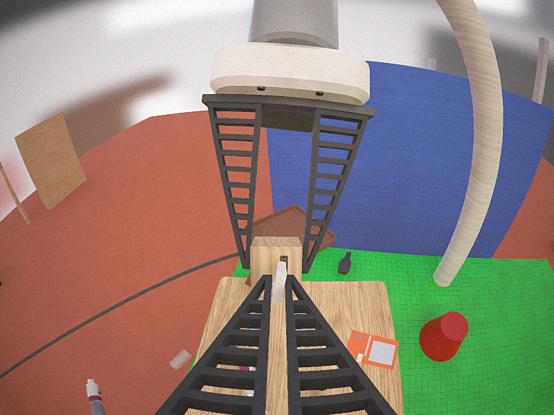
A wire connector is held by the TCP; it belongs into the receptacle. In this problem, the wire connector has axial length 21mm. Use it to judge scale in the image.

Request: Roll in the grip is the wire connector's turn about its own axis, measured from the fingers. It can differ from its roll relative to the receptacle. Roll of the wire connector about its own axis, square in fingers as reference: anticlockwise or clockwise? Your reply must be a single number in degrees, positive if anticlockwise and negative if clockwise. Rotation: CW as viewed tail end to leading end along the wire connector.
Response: -10

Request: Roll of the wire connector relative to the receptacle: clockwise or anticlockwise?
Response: Clockwise

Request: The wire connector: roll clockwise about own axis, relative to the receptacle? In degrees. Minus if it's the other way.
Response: 10

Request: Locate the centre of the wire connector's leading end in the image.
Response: [279, 274]

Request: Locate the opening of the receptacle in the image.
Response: [283, 268]

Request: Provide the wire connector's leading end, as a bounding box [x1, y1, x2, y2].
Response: [273, 260, 286, 288]

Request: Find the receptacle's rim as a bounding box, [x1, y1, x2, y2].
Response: [279, 255, 288, 281]

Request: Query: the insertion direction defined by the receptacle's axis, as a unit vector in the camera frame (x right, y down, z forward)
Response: [0.02, -0.05, 1.00]

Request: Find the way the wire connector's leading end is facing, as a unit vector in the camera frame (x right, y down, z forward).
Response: [0.04, -0.04, 1.00]

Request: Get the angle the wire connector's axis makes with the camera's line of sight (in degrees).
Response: 20 deg

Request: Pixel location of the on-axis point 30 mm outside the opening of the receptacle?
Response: [285, 286]

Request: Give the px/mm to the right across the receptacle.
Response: 1.6

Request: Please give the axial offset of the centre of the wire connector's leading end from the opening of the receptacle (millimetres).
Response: 11 mm

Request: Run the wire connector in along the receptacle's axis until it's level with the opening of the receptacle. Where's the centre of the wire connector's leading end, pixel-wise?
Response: [279, 268]

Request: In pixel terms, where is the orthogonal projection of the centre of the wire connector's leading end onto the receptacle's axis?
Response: [284, 274]
